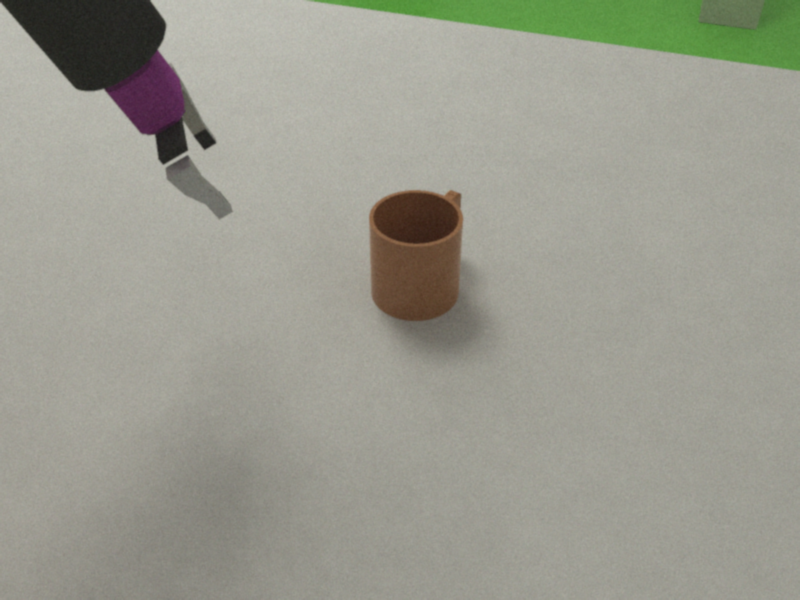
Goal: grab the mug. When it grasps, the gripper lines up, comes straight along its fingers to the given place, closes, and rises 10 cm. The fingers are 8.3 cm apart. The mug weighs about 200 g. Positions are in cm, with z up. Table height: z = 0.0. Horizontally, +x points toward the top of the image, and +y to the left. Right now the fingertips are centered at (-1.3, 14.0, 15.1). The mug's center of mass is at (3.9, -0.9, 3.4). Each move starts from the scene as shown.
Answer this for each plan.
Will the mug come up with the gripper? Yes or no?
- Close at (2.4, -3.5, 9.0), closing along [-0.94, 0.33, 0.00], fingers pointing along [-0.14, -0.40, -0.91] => No
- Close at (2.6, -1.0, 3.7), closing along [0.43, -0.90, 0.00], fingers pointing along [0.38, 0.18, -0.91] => Yes
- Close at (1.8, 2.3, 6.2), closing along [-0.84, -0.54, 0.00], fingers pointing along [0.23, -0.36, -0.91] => No
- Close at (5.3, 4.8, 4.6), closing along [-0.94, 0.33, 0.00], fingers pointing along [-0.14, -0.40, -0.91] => No
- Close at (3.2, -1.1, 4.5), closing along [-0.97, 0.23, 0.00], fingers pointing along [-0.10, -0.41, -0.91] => Yes
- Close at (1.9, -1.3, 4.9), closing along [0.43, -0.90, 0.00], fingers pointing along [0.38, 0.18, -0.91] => Yes
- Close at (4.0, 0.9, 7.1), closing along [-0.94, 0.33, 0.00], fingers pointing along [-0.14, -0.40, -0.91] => Yes
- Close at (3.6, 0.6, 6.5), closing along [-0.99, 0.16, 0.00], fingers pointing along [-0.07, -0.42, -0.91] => Yes
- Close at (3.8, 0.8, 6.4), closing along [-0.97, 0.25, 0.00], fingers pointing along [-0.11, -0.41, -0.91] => Yes
